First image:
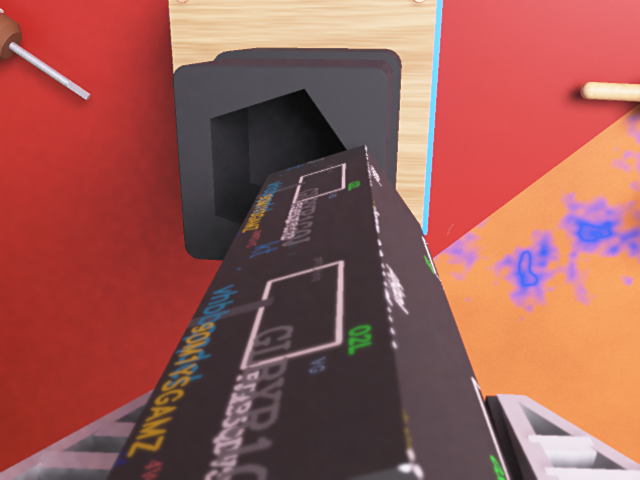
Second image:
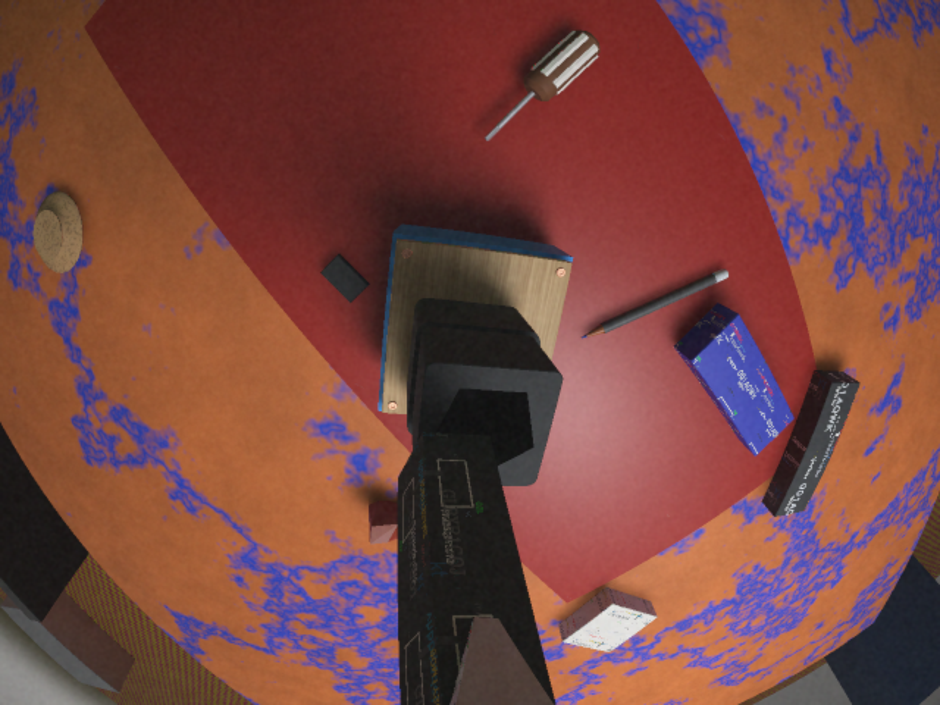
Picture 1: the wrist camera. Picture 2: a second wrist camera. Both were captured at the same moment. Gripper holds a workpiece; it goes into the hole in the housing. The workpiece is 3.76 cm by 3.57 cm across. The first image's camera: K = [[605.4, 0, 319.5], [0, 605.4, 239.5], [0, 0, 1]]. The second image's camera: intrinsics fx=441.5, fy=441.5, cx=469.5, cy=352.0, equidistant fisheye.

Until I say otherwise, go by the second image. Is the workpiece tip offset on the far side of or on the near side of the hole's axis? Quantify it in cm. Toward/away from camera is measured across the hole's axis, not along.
1.01 cm to the far side

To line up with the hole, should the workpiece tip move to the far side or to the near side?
Near side

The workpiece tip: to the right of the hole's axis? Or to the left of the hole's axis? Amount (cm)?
1.55 cm left

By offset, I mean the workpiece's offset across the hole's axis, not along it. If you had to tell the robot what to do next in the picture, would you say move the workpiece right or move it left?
I'd say move it right.

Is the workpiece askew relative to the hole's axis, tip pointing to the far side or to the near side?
Near side

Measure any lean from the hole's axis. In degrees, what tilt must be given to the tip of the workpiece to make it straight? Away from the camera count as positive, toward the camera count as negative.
+5°
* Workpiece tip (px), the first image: x=336, y=222
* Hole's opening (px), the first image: x=278, y=170
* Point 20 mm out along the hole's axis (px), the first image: x=259, y=191
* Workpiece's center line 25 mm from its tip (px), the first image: x=334, y=261
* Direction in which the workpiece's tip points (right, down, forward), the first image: [0.04, -0.33, 0.94]
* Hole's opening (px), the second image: x=486, y=431
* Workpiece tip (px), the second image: x=450, y=468
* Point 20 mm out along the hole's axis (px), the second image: x=496, y=464
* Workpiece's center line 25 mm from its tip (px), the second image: x=457, y=520
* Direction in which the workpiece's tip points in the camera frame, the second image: [-0.11, -0.46, 0.88]
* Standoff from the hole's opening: 0.32 cm
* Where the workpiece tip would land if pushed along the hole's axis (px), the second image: x=449, y=462
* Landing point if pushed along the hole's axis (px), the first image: x=338, y=218

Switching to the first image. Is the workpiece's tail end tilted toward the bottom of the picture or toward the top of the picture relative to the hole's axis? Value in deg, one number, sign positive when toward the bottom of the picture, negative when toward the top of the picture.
0
